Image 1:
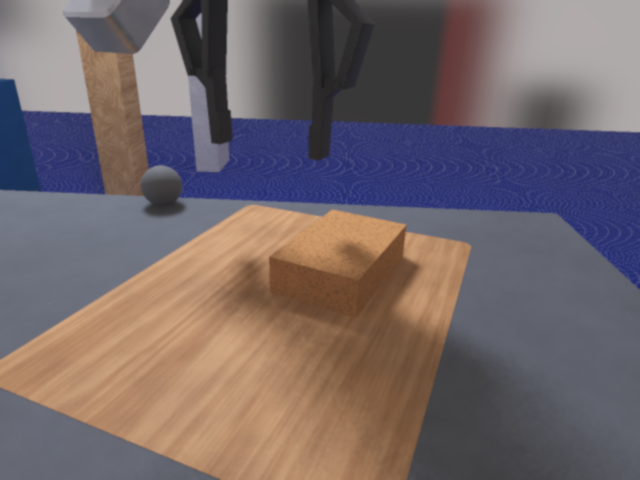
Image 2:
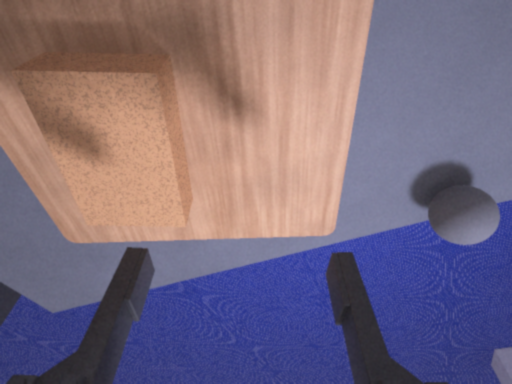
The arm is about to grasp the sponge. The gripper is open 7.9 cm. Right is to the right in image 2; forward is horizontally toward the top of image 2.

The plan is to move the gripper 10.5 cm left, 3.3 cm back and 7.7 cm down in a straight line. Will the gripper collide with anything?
Yes.
